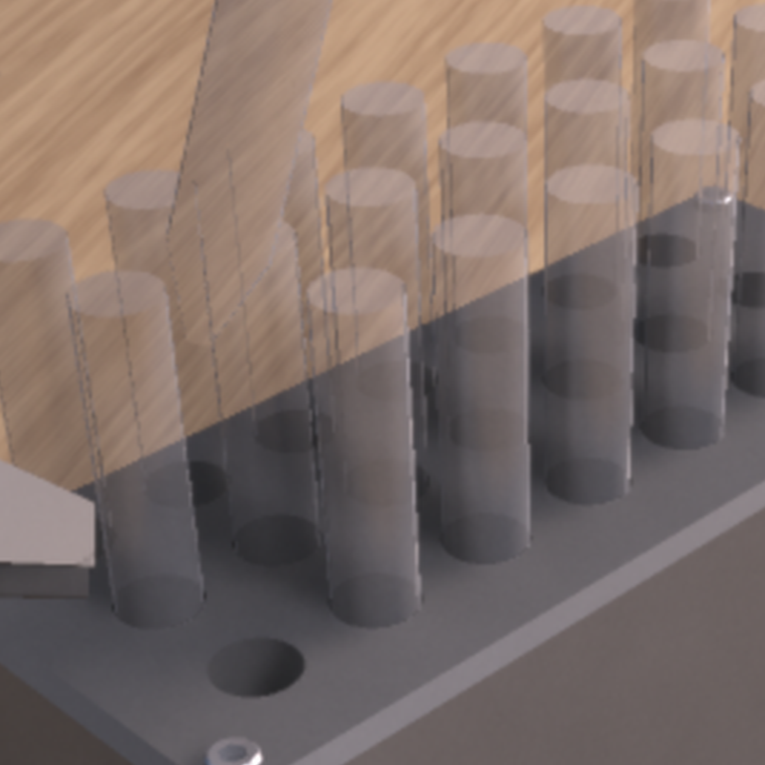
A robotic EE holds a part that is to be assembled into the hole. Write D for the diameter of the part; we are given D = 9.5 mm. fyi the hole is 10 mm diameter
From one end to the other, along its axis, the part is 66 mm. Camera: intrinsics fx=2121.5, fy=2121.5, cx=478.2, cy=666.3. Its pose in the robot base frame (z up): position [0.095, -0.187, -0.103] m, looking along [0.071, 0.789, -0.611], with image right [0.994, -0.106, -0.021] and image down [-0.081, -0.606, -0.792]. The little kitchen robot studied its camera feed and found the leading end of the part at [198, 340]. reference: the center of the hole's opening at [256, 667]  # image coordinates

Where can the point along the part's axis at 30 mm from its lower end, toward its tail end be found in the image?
[272, 6]
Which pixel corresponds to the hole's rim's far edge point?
[252, 638]
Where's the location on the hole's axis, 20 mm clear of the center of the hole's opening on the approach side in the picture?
[238, 501]
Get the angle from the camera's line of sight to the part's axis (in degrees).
71°
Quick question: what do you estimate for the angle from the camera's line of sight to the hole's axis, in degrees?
53°
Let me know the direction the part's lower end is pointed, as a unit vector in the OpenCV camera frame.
[-0.26, 0.87, 0.42]
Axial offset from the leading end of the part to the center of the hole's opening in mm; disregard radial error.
38.6 mm
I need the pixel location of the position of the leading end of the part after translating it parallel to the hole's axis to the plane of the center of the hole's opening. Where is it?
[237, 679]
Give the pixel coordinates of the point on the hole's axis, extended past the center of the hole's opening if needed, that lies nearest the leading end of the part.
[219, 329]
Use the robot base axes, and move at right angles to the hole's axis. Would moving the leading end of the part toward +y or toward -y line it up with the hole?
+y
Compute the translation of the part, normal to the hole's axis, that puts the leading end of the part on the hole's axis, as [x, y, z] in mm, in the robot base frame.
[1.9, 1.8, 0.0]
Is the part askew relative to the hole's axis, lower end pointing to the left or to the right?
left
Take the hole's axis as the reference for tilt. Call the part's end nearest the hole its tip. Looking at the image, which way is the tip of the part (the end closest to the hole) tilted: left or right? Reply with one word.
left
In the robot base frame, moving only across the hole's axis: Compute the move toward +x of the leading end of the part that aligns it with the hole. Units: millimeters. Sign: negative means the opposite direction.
1.9
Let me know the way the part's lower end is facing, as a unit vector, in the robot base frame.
[-0.30, -0.16, -0.94]
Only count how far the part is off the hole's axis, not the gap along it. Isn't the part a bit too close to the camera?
Yes
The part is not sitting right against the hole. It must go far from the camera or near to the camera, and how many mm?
Far from the camera, by 1.7 mm.
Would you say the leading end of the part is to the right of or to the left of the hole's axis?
left
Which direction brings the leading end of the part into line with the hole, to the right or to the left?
right
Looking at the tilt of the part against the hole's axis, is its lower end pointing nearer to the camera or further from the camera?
nearer
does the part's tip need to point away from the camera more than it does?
yes
